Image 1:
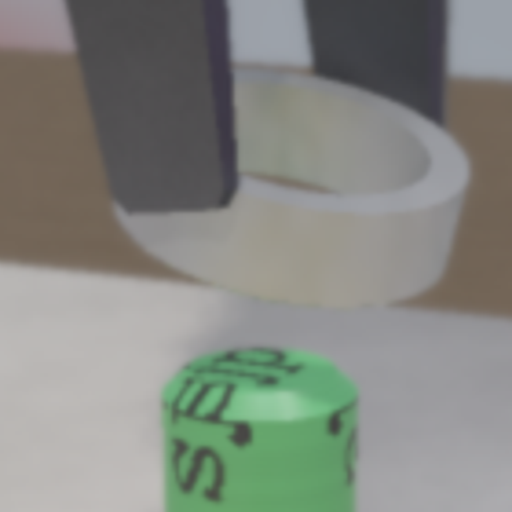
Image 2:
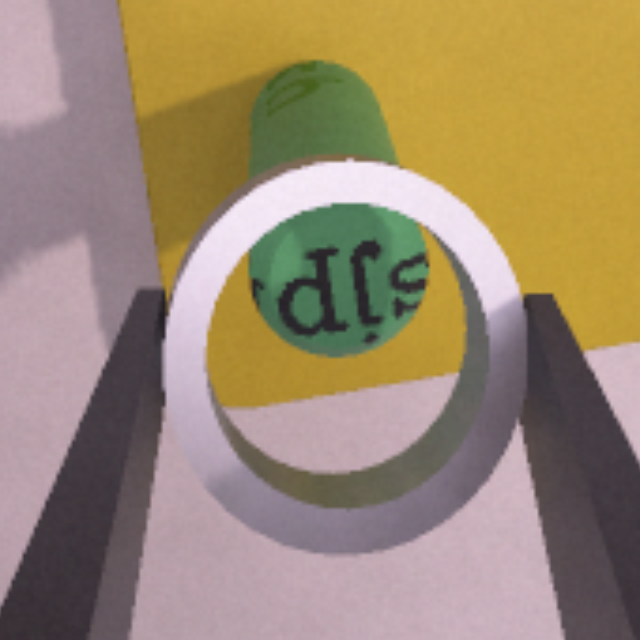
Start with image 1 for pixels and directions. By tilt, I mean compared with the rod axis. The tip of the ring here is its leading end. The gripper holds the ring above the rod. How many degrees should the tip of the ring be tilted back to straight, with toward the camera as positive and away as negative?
+11°

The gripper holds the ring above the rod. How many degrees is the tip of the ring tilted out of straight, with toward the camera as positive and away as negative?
-11°

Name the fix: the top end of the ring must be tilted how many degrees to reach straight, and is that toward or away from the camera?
11 degrees away from the camera

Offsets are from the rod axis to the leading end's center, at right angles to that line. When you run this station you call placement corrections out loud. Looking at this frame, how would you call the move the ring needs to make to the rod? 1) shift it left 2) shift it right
1

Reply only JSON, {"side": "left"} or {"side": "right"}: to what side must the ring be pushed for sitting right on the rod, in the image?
{"side": "left"}

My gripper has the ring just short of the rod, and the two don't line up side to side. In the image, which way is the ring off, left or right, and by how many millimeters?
Right, 2 mm

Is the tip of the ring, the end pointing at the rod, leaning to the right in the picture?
No
